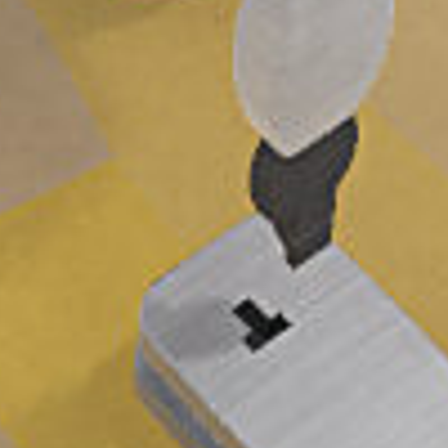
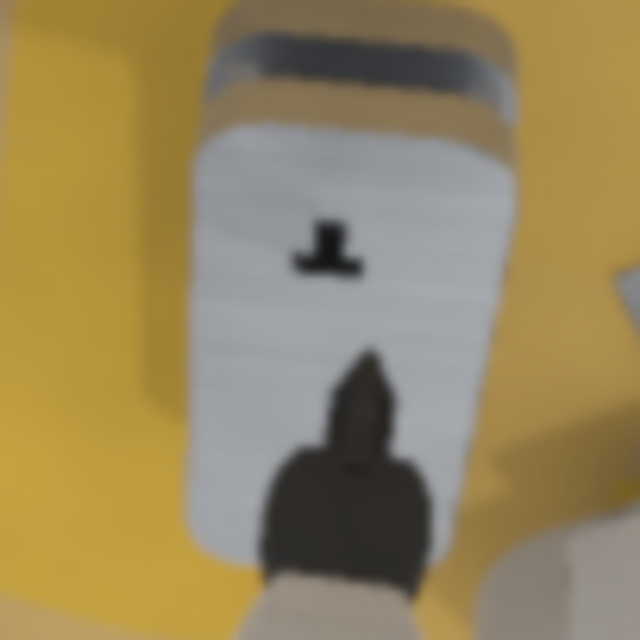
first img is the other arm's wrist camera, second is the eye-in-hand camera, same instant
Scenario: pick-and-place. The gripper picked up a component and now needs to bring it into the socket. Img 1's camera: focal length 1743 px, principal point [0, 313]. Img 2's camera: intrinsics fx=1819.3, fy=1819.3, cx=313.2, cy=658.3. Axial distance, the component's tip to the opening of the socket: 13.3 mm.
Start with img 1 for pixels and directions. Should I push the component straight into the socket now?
No. Swing the component's rear end 5° right, pivoting on its tip. Shift the component 2.7 mm left and 3.2 mm towards the camera. Then push it straight in.
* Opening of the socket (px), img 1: [256, 321]
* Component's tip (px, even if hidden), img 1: [295, 254]
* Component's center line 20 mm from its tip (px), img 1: [302, 163]
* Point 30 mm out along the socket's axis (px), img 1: [285, 200]
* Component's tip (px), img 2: [368, 360]
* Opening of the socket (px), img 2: [329, 249]
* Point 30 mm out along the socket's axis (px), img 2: [308, 503]
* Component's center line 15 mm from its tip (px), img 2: [352, 482]
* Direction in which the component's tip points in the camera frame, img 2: [0.10, -0.76, 0.64]
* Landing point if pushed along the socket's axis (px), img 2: [375, 255]
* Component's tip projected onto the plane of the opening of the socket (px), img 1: [282, 305]
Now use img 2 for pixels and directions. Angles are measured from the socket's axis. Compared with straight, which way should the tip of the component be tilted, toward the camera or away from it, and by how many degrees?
Toward the camera, 5°
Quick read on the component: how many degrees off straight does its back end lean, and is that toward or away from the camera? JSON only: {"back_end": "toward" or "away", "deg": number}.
{"back_end": "toward", "deg": 5}
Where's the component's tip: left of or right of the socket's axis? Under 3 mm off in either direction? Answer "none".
Right
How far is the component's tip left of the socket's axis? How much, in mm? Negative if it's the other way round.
-4.2
